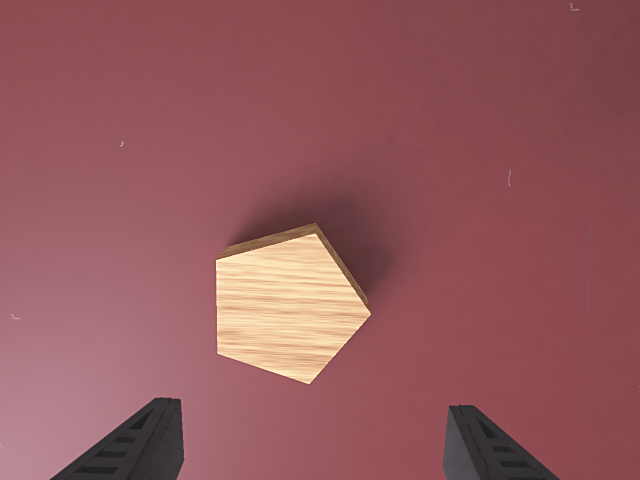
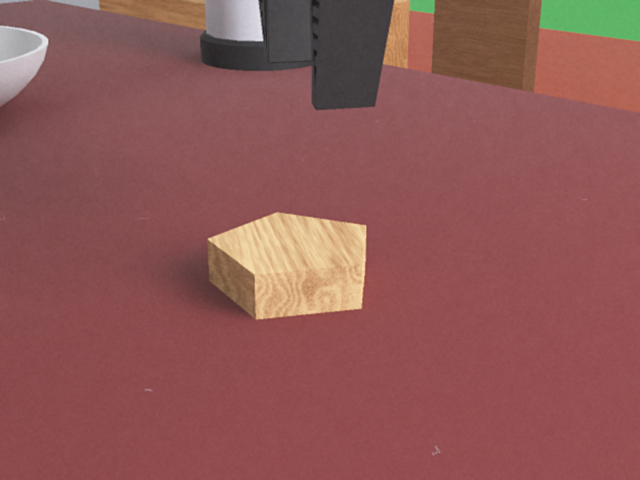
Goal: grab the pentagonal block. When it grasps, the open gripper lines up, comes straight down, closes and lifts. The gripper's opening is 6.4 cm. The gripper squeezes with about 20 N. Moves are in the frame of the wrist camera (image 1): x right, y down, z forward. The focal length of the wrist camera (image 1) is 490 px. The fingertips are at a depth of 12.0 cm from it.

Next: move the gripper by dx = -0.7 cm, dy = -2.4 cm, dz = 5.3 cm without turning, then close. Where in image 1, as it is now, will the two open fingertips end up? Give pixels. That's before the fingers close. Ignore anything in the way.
[204, 302] and [386, 307]

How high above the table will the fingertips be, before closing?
0.9 cm

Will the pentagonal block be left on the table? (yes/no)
no
